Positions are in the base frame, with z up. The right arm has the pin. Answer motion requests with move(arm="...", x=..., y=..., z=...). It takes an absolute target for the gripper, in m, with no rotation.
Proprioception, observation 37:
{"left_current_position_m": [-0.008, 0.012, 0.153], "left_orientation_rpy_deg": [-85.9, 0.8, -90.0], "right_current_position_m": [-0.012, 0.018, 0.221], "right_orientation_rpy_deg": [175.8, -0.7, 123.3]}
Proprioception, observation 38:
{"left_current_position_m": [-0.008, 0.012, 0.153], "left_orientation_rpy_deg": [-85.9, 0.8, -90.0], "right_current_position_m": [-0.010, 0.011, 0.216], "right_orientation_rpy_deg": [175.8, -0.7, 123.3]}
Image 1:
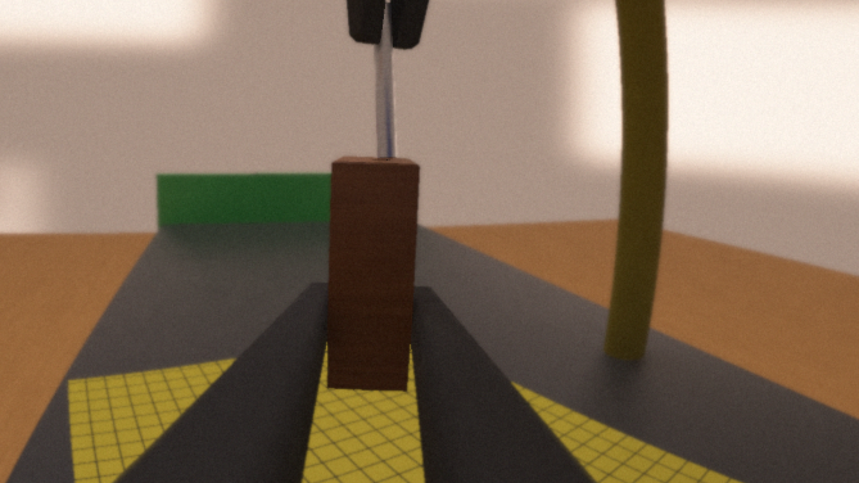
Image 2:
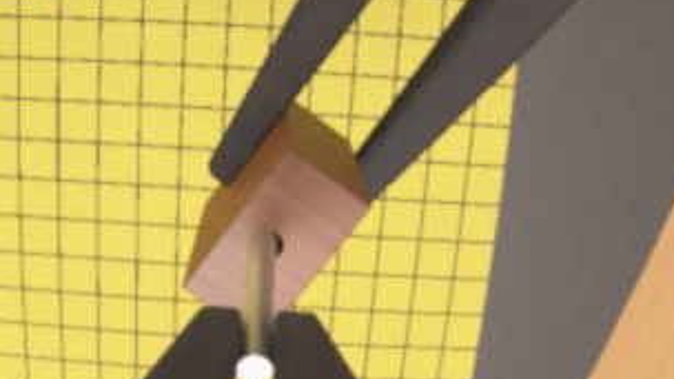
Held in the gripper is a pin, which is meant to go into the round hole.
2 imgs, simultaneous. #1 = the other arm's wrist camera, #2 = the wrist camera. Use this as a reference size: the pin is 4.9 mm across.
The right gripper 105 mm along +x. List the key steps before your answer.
Now at [-0.010, 0.011, 0.216]
Move by [0.105, 0.000, 0.000]
x: -0.010 + 0.105 = 0.095
y: 0.011 + 0.000 = 0.011
z: 0.216 + 0.000 = 0.216
Final answer: move(arm="right", x=0.095, y=0.011, z=0.216)

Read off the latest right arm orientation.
[175.8, -0.7, 123.3]

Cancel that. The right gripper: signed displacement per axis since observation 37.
[0.002, -0.007, -0.005]
